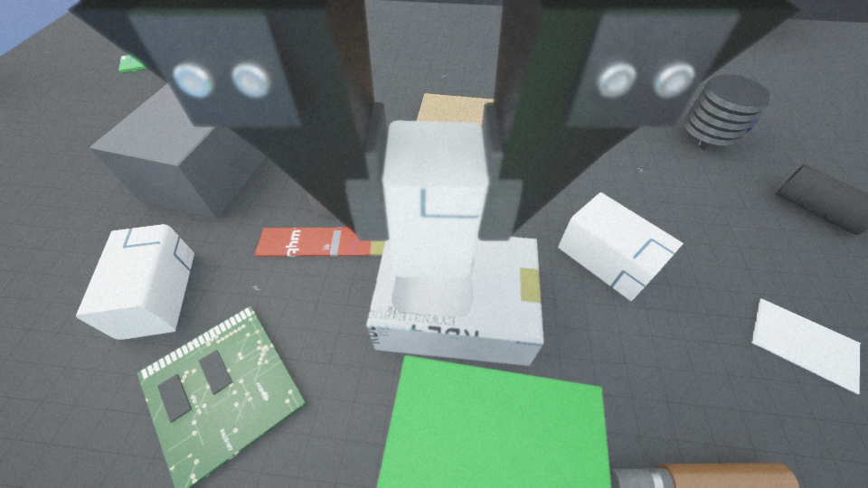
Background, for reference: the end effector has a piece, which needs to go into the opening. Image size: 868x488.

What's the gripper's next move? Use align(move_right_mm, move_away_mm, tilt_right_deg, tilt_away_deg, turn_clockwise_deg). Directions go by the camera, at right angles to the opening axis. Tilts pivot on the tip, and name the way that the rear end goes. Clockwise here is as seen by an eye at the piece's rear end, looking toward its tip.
align(0.9, 1.7, -2, 0, 6)
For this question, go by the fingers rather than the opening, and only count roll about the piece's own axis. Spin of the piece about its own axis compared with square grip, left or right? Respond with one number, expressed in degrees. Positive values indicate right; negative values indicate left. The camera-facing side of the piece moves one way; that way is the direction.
0
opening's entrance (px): (434, 279)
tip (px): (431, 245)
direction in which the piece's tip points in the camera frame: [-0.03, 0.58, 0.81]
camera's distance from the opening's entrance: 13.2 cm
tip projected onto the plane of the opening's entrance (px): (432, 283)
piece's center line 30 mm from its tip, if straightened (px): (430, 171)
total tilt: 2°
